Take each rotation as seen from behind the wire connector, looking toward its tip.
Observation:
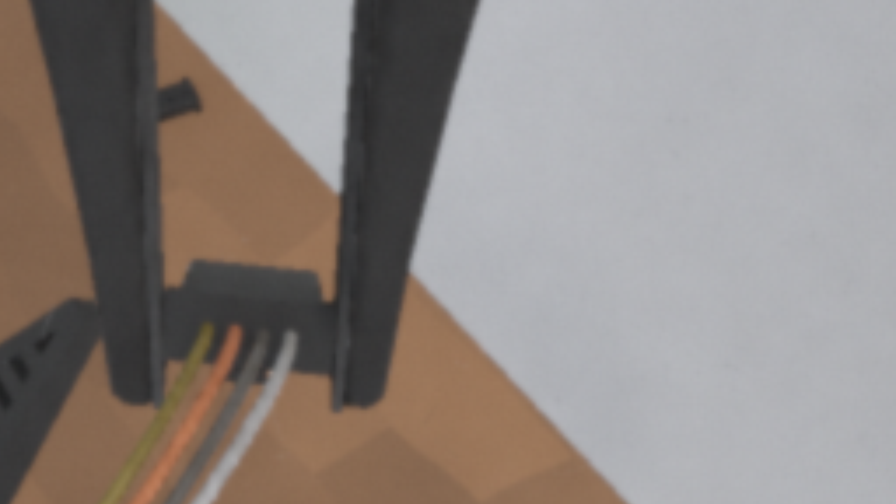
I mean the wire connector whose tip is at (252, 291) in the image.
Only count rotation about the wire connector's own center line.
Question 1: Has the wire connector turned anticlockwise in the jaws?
no

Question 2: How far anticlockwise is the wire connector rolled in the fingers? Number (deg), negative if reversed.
-5
